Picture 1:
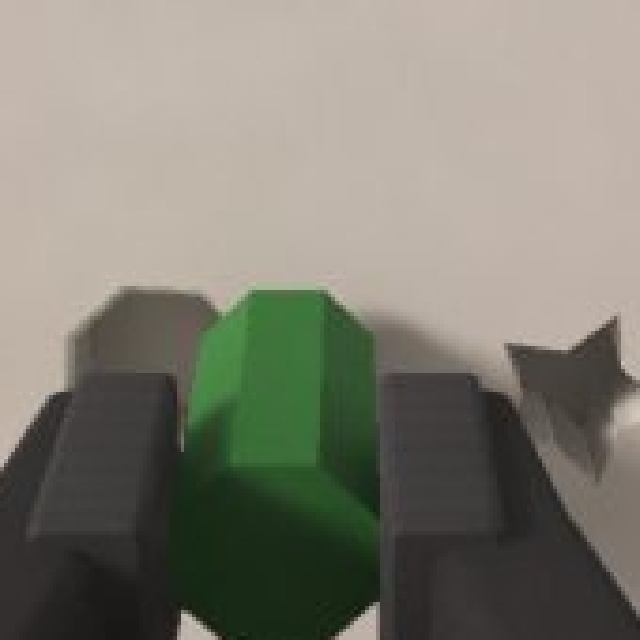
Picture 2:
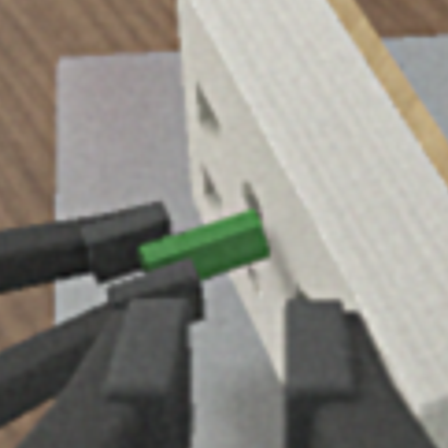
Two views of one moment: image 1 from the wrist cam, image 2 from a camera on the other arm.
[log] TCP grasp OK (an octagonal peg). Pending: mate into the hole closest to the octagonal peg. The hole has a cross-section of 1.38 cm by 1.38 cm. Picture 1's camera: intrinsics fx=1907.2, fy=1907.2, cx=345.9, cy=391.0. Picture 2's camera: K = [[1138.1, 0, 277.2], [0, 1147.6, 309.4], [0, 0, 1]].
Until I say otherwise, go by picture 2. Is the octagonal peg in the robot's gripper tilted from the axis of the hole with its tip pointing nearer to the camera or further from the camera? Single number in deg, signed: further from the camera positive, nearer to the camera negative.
0
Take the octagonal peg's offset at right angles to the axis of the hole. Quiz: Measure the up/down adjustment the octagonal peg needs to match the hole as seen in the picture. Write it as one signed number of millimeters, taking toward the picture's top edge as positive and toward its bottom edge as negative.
+6.7 mm
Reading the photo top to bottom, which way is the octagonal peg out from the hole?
Toward the bottom
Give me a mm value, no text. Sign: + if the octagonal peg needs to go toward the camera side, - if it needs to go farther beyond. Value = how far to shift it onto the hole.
-7.7
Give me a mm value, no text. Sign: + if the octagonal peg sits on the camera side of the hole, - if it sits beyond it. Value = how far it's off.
7.7
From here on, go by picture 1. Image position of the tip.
(288, 369)
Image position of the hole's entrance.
(162, 379)
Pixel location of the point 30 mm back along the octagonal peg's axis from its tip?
(275, 554)
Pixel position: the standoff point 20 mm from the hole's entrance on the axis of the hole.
(136, 492)
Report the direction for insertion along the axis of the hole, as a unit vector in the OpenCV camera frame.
[0.00, -0.40, 0.92]
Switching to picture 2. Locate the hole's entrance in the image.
(253, 208)
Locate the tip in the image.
(259, 233)
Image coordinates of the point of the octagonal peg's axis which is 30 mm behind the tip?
(149, 270)
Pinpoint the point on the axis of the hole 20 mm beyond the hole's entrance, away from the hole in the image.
(182, 232)
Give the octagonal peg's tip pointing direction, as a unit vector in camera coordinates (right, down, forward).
[0.92, -0.32, 0.23]
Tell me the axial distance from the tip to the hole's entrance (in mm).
2.4 mm
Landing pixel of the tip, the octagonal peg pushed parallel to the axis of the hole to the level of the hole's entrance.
(268, 230)
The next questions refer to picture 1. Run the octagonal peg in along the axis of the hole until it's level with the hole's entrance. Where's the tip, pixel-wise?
(289, 357)
